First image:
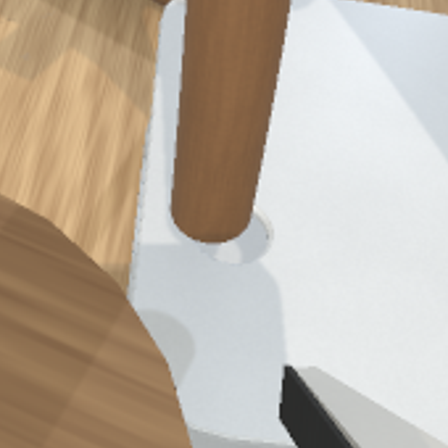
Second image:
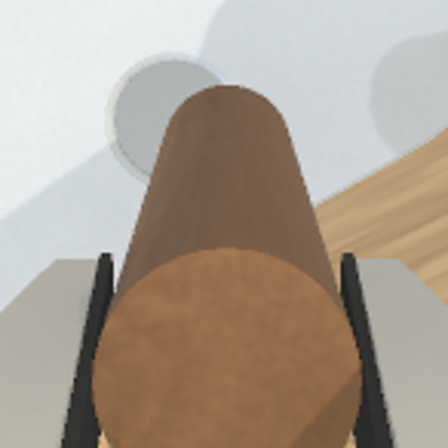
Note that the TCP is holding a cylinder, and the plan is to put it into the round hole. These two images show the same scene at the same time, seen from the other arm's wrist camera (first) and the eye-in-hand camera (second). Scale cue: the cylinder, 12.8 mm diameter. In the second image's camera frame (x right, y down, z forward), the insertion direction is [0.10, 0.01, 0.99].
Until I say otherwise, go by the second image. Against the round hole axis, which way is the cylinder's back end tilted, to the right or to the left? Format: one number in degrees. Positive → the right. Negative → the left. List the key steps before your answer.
Leading end at (227, 148)
50 mm back along its center line: (227, 242)
If it were straight, that would be at (152, 233)
The difference has a component of 73.8 px to the right
At about 14.32 px/mm, that's 73.8 / 14.32 = 5.2 mm
Its back end leans asin(5.2 / 50) = 6° that way, so its leading end points to the left
=> 6
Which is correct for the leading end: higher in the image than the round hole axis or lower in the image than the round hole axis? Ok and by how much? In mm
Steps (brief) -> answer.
Leading end at (227, 148), round hole at (173, 121)
Gap along the axis ≈ 10.1 mm
Pushed straight in, it lands at (236, 137)
Its miss has a component of 14.8 px toward the bottom of the picture
Scale that way ≈ 9.35 px/mm
Offset = 14.8 / 9.35 = 1.6 mm
=> lower, 1.6 mm
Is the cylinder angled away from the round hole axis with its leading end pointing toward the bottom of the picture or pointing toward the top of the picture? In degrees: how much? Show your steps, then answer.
Leading end at (227, 148)
50 mm back along its center line: (227, 242)
If it were straight, that would be at (152, 233)
The difference has a component of 8.5 px toward the bottom of the picture
At about 14.36 px/mm, that's 8.5 / 14.36 = 0.6 mm
Its back end leans asin(0.6 / 50) = 1° that way, so its leading end points toward the top of the picture
=> up, 1 degree
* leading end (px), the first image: (211, 209)
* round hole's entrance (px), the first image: (231, 229)
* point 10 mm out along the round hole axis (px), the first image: (241, 189)
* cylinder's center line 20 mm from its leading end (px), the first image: (222, 125)
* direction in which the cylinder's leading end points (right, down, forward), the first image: [0.09, 0.60, 0.79]
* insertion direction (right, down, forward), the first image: [0.01, 0.66, 0.75]
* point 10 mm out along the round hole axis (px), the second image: (159, 131)
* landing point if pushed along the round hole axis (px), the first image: (201, 249)
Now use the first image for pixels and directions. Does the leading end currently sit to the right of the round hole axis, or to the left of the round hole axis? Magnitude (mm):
left, 4.0 mm
